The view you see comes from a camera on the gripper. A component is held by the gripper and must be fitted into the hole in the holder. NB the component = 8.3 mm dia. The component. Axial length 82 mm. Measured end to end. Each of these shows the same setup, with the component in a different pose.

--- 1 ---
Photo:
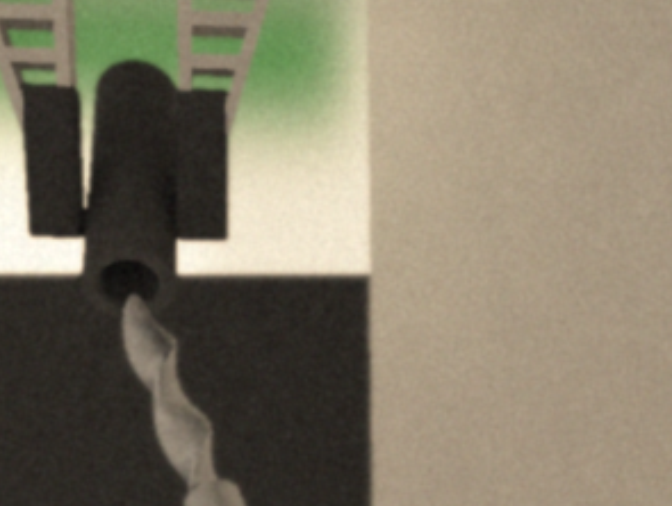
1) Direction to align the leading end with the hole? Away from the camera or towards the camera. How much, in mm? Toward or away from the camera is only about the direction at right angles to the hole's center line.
towards, 1 mm
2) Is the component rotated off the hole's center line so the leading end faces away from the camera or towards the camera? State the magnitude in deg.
away, 11°
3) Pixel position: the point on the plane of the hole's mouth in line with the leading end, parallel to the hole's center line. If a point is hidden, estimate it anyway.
[138, 288]

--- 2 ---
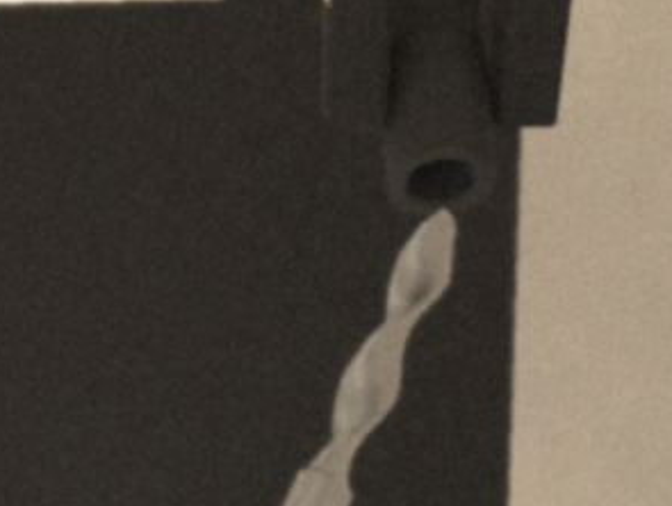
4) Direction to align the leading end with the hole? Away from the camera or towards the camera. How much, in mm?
towards, 2 mm
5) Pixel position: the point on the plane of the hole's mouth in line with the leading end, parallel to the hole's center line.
[441, 193]
